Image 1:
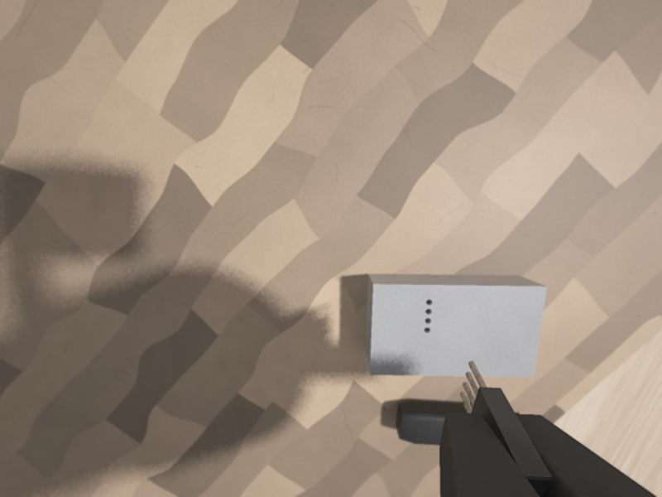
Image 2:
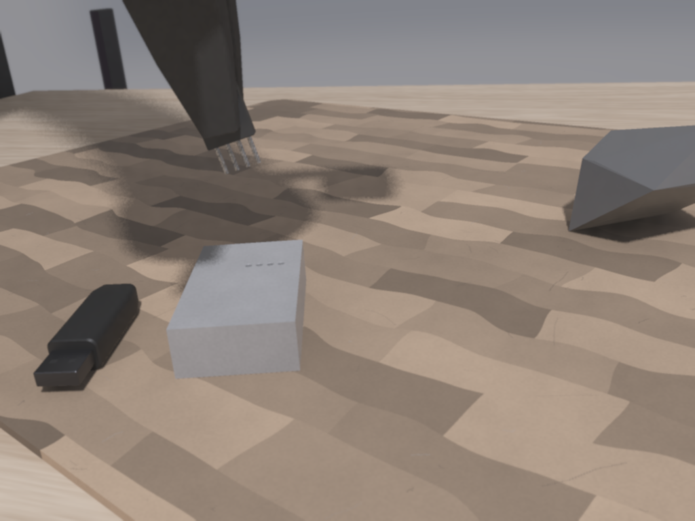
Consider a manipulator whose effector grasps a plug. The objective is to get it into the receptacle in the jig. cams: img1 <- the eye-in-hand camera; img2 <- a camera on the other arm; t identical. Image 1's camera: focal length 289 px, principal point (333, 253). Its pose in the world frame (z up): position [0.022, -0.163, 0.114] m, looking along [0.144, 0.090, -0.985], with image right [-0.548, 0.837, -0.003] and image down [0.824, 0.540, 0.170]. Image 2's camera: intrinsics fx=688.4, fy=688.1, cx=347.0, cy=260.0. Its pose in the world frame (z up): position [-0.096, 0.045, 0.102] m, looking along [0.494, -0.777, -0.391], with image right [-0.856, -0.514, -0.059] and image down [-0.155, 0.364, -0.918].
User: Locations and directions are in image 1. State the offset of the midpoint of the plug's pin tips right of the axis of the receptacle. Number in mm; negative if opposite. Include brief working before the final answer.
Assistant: Tip at (466, 378), receptacle at (428, 316)
Gap along the axis ≈ 32.2 mm
Pushed straight in, it lands at (426, 325)
Its miss has a component of 1.4 px left
Scale that way ≈ 2.8 px/mm
Offset = 1.4 / 2.8 = 0.5 mm
So: -0.5

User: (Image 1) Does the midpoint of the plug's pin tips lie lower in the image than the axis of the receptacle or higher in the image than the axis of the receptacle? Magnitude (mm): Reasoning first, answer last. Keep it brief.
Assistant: Tip at (466, 378), receptacle at (428, 316)
Gap along the axis ≈ 32.2 mm
Pushed straight in, it lands at (426, 325)
Its miss has a component of 8.7 px down in the image
Scale that way ≈ 2.65 px/mm
Offset = 8.7 / 2.65 = 3.3 mm
So: Lower, 3.3 mm

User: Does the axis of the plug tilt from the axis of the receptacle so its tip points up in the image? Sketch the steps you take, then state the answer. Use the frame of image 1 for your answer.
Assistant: Tip at (466, 378)
10 mm back along its center line: (484, 416)
If it were straight, that would be at (487, 406)
The difference has a component of 10.9 px down in the image
At about 4.15 px/mm, that's 10.9 / 4.15 = 2.6 mm
Its back end leans asin(2.6 / 10) = 15° that way, so its tip points up in the image
So: Yes

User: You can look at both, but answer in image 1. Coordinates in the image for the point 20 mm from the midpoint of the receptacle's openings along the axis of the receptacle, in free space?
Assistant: (450, 343)

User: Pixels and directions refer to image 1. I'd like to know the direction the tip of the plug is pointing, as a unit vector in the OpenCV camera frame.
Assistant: [0.04, -0.42, 0.91]

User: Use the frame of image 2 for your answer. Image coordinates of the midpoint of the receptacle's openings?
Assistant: (264, 264)

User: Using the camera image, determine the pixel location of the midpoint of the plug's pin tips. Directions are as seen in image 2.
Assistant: (242, 168)

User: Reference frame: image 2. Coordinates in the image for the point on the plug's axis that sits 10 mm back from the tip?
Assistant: (230, 137)

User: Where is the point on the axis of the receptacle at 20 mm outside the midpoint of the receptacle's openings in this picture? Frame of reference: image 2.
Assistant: (257, 205)

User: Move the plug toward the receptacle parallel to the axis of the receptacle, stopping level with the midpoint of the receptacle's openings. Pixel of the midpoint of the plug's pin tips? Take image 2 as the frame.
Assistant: (254, 264)
